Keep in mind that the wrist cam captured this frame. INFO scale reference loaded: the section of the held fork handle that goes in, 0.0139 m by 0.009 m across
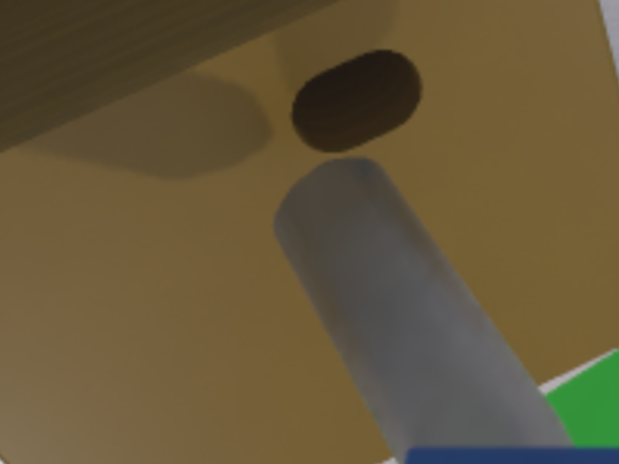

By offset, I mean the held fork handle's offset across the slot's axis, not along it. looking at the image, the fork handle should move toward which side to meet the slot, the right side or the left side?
the right side
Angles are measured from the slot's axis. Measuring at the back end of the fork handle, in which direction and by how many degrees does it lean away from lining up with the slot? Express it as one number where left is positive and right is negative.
-3°
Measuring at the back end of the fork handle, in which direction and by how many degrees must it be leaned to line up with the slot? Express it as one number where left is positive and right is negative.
+3°
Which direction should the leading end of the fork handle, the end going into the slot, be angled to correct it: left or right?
right
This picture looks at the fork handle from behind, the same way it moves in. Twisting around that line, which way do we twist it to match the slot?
Clockwise.
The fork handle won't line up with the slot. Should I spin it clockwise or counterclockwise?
Spin it 11° clockwise.
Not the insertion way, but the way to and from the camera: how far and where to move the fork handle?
2.9 mm closer to the camera
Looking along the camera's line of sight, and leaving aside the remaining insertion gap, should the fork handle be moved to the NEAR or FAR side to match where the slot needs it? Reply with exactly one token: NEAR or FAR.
NEAR
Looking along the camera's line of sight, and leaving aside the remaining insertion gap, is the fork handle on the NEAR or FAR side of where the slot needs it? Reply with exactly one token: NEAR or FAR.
FAR
